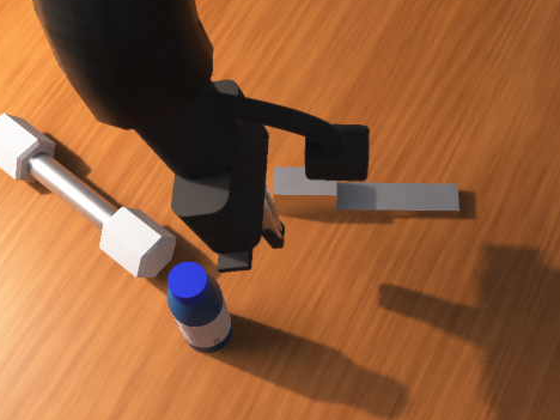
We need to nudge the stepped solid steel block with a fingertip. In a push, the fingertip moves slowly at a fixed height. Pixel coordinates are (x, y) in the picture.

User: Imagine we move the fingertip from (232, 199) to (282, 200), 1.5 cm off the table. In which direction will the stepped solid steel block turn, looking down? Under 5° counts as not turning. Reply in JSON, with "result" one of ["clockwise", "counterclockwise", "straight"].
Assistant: {"result": "straight"}
